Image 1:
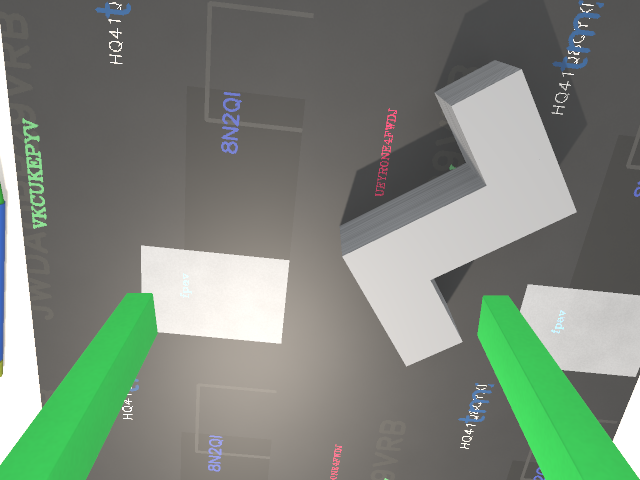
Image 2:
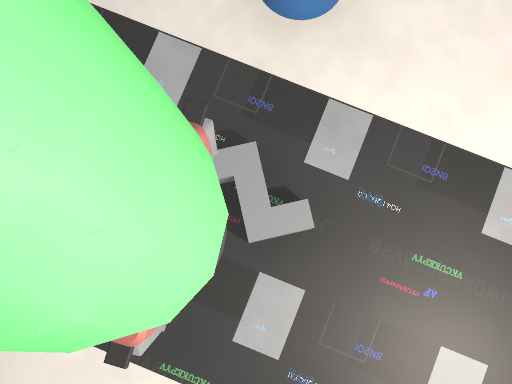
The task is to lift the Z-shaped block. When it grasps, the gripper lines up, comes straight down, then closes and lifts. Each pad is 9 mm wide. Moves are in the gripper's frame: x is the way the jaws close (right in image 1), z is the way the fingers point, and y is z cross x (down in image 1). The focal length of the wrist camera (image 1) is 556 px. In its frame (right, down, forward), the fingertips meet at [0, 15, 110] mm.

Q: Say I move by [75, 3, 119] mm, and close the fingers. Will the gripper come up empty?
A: No

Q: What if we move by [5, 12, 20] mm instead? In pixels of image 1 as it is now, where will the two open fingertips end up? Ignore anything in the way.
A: [203, 314] and [471, 316]

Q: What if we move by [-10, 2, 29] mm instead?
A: [148, 259] and [409, 261]

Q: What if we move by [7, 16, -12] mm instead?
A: [183, 419] and [523, 421]

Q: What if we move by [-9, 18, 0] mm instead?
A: [121, 386] and [426, 388]
